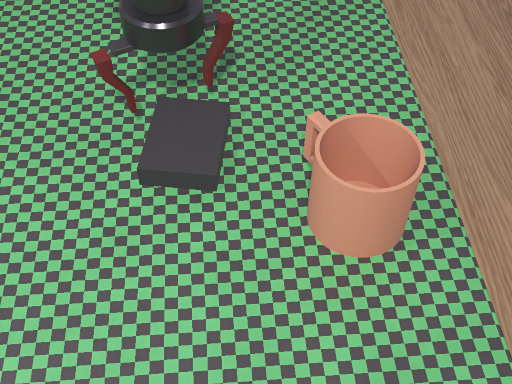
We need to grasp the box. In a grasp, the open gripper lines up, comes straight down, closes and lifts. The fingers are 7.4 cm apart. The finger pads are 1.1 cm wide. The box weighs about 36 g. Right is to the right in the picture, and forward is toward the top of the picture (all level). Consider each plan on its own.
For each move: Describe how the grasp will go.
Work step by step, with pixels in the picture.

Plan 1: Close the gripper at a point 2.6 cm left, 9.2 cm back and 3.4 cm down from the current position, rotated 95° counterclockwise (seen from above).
Open fingertips: (118, 167) and (156, 218)
Their height above the table: -0.6 cm
Way in: a finger hits the table at (111, 165).
Answer: A finger hits the table on the way in.

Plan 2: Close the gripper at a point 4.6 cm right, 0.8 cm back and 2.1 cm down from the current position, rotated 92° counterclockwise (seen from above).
Open fingertips: (201, 97) and (239, 141)
Their height above the table: 0.7 cm
Way in: clear.
The fingers overlap it by 1.4 cm from their tips.
They meet a corner or a slope.
That's too steep for friction to hold.
Answer: It slips out as the fingers close.
